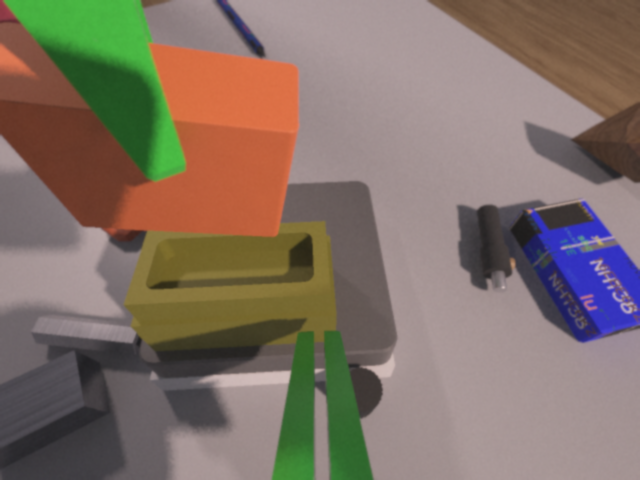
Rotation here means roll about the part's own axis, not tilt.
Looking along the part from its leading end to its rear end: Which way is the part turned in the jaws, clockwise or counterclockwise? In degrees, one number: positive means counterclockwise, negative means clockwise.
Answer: +17
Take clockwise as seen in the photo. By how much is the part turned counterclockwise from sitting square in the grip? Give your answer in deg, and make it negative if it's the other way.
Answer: -17
